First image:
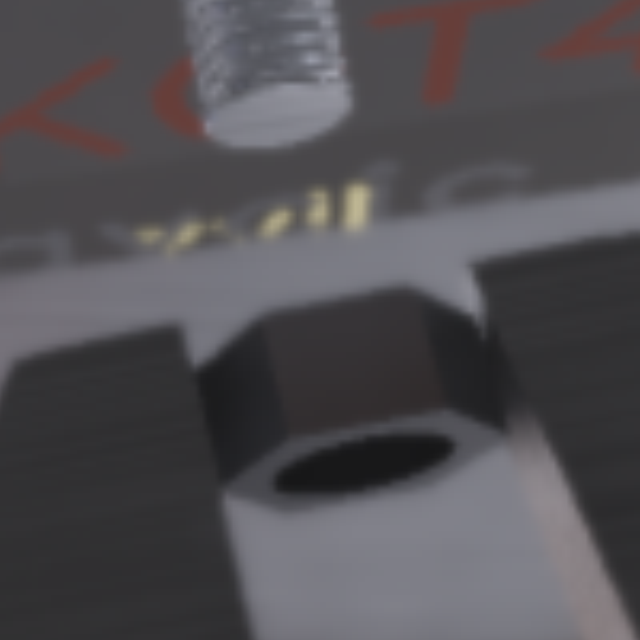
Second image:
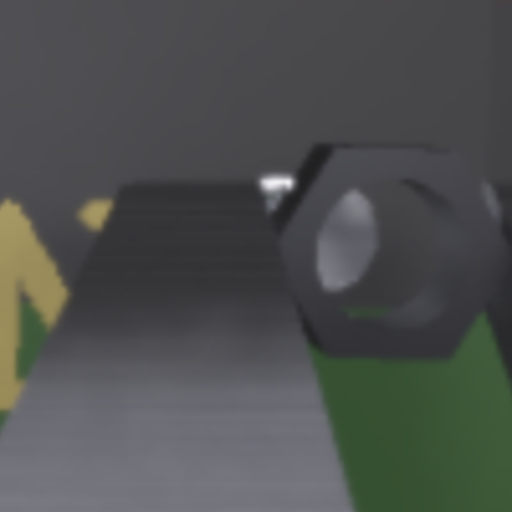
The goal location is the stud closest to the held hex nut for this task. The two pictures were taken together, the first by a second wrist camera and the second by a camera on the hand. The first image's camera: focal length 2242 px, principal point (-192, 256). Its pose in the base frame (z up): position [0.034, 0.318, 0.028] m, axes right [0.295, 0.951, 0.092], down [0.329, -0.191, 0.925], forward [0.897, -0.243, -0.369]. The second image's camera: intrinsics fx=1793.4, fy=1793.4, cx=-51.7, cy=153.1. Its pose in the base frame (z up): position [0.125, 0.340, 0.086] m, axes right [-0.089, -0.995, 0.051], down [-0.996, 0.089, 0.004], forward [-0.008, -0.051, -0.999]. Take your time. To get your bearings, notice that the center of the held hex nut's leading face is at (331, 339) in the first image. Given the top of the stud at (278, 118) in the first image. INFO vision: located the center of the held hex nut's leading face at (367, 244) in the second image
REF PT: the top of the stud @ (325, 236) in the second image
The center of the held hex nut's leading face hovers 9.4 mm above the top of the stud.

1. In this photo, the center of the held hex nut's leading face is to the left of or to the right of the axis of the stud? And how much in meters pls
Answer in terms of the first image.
0.0004 m right
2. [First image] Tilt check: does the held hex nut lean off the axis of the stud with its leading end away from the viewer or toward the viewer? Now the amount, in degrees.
2 deg away
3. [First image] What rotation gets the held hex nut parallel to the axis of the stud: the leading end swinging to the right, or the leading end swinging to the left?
Right
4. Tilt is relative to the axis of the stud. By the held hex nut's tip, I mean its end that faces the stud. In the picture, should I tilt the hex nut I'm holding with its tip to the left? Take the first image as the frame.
No
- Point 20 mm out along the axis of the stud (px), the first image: (371, 613)
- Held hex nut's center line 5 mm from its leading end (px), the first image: (362, 462)
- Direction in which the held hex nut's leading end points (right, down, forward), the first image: [-0.13, -0.90, 0.41]
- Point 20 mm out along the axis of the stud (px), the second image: (448, 260)
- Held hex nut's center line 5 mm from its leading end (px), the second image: (392, 254)
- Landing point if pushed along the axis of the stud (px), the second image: (317, 235)
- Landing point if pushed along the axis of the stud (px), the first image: (289, 117)
